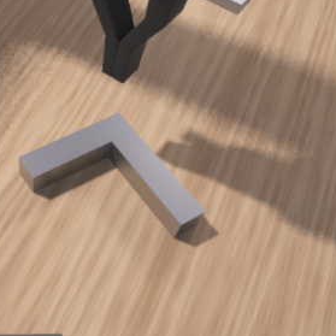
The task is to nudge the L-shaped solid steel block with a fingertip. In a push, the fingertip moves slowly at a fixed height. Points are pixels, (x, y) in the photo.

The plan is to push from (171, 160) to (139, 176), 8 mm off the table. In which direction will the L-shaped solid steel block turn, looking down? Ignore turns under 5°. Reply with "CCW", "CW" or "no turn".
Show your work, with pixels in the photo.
In the photo, it goes mostly left.
The center of mass is at (113, 166).
The push's line passes below the center of mass.
Pushing left, below the center of mass, turns it clockwise.
Answer: CW
